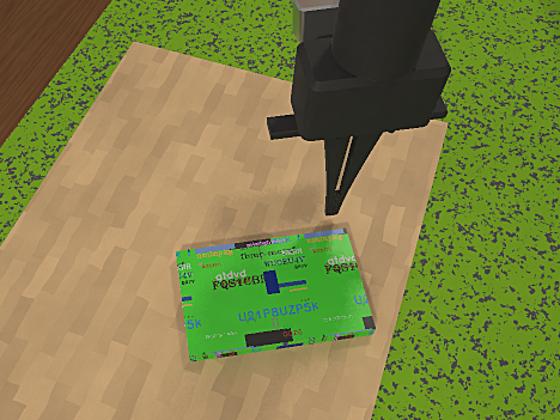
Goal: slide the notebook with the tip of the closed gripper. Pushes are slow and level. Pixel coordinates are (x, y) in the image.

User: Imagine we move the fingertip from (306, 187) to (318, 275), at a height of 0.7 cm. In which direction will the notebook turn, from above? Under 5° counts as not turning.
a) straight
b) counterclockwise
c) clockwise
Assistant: c

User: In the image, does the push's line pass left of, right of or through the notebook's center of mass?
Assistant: Right of it

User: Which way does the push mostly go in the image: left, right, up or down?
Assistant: down
